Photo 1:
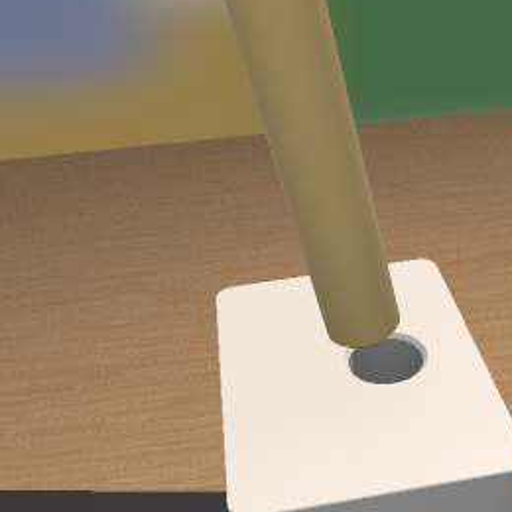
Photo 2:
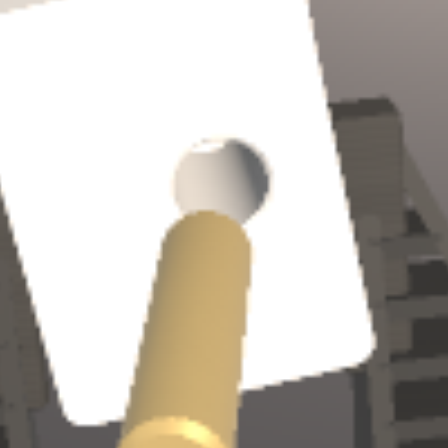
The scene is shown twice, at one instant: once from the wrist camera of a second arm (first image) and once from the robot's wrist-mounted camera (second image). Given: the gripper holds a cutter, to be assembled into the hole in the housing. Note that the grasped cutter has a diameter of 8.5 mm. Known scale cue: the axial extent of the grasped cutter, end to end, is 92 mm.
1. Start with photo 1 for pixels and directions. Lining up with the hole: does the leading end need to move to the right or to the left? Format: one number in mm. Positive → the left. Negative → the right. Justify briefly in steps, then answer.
Leading end at [365, 329], hole at [385, 356]
Gap along the axis ≈ 6.8 mm
Pushed straight in, it lands at [368, 375]
Its miss has a component of 18.0 px to the left
Scale that way ≈ 8.2 px/mm
Offset = 18.0 / 8.2 = 2.2 mm
So: -2.2
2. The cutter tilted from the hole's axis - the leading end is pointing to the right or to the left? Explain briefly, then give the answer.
Leading end at [365, 329]
30 mm back along its center line: [294, 73]
If it were straight, that would be at [344, 65]
The difference has a component of 50.5 px to the left
At about 10.87 px/mm, that's 50.5 / 10.87 = 4.6 mm
Its tail end leans asin(4.6 / 30) = 9° that way, so its leading end points to the right
So: Right
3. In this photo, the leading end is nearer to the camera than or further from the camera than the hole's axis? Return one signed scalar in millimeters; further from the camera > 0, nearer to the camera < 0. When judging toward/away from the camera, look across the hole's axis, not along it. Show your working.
Photo 1: leading end at [365, 329], hole at [385, 356]
Photo 2: leading end at [207, 250], hole at [220, 188]
Let g be the gap along the axis, d the offset away from photo 1's camera, and s the offset to the right in photo 1
s ≈ -2.2 mm
In photo 1 it looks 3.2 mm out along the axis: 0.79 g + 0.62 d + 0.01 s = 3.2
In photo 2 it looks 5.2 mm out along the axis: 0.37 g - 0.91 d + 0.19 s = 5.2
Solving: g = 6.8 mm, d = -3.4 mm
So: -3.4
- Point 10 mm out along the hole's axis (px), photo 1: [381, 289]
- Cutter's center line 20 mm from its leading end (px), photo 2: [192, 345]
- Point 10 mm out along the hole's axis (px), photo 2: [232, 227]
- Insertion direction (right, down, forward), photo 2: [-0.02, -0.40, 0.92]
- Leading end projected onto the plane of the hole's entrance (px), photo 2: [200, 222]
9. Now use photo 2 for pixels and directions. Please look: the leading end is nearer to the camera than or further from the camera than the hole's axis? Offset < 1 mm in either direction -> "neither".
Further
